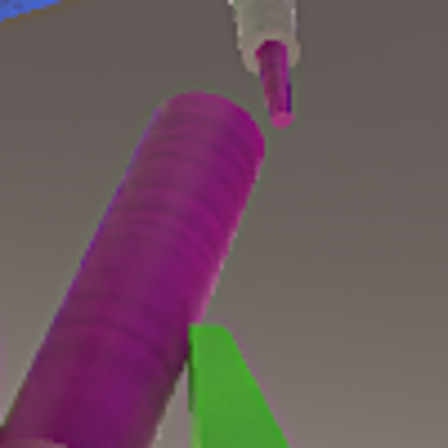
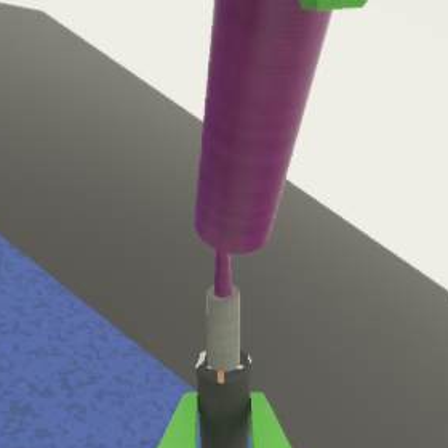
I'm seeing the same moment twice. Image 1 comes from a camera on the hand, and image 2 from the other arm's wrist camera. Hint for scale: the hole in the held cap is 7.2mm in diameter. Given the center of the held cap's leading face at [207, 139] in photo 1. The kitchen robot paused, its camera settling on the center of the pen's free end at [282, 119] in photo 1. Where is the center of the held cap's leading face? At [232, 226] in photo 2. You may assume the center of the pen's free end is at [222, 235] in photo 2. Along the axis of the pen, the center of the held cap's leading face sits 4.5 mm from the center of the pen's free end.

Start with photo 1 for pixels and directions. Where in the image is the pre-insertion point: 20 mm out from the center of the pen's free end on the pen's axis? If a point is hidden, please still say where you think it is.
[308, 282]
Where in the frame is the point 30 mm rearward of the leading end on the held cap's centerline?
[93, 401]
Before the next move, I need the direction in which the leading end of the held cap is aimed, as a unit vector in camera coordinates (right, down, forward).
[0.32, -0.70, 0.64]
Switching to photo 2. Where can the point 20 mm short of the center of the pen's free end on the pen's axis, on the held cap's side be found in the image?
[221, 75]
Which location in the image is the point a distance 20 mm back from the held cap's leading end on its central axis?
[263, 59]
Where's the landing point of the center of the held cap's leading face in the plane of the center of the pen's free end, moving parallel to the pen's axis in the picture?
[232, 258]
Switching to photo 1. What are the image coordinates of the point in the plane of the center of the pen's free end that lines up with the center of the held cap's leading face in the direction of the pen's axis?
[204, 106]
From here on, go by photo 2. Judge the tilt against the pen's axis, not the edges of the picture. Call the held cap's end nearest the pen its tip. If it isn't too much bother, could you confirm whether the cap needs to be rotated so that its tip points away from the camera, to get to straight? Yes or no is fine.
No
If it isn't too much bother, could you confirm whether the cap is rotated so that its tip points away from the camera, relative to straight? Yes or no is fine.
Yes
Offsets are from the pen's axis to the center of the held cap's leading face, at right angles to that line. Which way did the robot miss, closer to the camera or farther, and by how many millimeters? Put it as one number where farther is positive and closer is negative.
-7 mm
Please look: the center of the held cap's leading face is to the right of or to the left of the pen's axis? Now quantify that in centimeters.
Right, 0.1 cm
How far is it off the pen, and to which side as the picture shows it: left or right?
1 mm to the right
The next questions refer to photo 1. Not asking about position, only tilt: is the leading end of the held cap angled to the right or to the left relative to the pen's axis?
Right
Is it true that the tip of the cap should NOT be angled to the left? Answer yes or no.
no
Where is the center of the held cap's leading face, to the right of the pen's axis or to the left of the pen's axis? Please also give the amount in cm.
Left, 0.7 cm
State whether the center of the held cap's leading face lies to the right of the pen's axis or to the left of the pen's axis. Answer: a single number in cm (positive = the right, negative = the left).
-0.7
